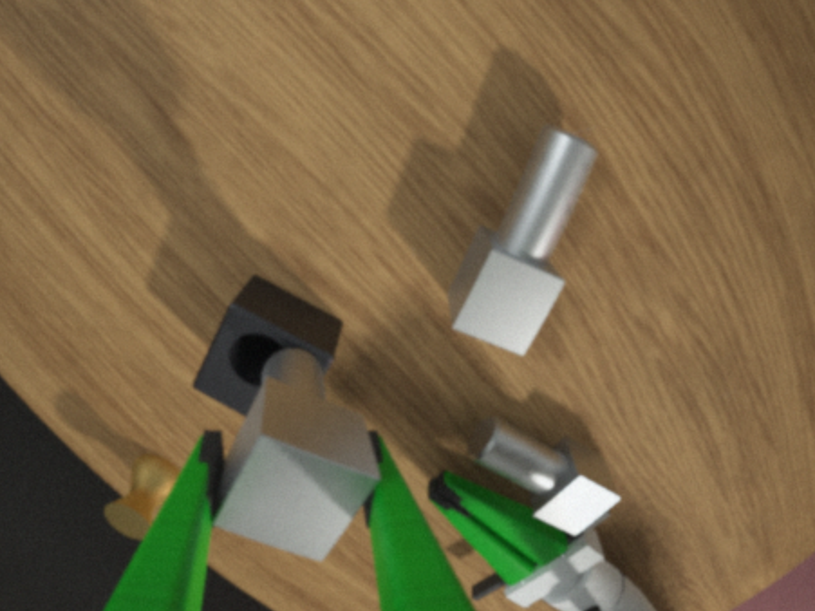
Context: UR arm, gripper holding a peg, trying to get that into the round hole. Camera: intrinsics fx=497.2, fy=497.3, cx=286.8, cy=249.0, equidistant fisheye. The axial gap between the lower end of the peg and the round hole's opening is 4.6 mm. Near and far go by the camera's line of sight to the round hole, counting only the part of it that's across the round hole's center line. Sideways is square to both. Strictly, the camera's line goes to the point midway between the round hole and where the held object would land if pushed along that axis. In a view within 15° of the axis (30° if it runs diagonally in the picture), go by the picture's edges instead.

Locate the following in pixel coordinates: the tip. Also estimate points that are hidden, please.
[292, 374]

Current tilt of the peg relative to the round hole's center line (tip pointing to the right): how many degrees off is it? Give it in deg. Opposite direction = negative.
-8

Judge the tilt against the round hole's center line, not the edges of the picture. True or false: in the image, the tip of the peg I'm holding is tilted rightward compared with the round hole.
False

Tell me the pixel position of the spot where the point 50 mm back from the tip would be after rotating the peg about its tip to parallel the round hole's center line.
[263, 445]

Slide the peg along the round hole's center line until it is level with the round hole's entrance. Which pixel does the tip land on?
[294, 369]

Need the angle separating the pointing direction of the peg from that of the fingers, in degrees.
10 deg

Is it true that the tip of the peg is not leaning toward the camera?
Yes

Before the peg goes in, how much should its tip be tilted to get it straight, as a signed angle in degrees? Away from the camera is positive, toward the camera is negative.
-14°

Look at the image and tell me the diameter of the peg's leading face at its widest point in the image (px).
50 px

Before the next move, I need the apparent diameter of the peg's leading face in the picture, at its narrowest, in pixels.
45 px

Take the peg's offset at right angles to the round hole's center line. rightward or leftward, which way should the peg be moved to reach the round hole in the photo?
leftward

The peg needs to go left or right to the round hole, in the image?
Left

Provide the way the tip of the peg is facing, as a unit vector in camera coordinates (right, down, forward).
[0.01, -0.16, 0.99]

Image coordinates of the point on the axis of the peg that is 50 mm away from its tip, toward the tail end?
[293, 428]
